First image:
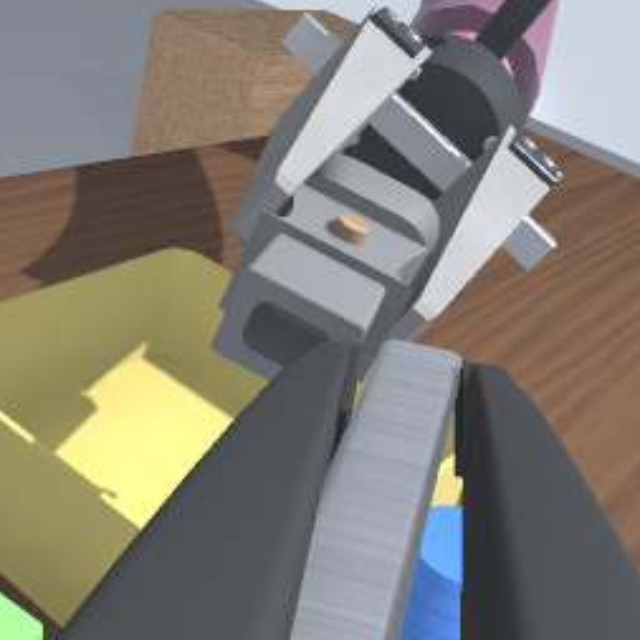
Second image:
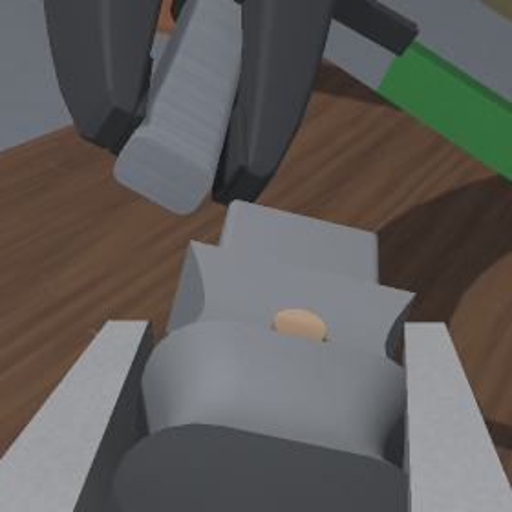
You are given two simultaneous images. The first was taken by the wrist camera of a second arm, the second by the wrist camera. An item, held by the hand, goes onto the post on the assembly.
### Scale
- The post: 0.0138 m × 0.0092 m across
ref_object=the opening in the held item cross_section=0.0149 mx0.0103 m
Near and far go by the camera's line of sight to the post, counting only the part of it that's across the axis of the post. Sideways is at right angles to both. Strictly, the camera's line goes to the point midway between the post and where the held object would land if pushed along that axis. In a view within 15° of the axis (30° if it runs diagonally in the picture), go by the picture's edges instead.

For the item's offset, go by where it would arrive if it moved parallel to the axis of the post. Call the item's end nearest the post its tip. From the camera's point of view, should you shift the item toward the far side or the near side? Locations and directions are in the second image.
The near side

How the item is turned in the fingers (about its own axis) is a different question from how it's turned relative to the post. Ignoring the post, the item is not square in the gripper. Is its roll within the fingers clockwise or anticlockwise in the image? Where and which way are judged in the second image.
Clockwise

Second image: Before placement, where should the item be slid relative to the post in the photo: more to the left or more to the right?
It should be slid more to the left.

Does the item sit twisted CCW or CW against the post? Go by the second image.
It sits twisted 18° CCW.

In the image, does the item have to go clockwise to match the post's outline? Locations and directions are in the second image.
Yes.

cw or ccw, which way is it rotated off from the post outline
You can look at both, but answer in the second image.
ccw
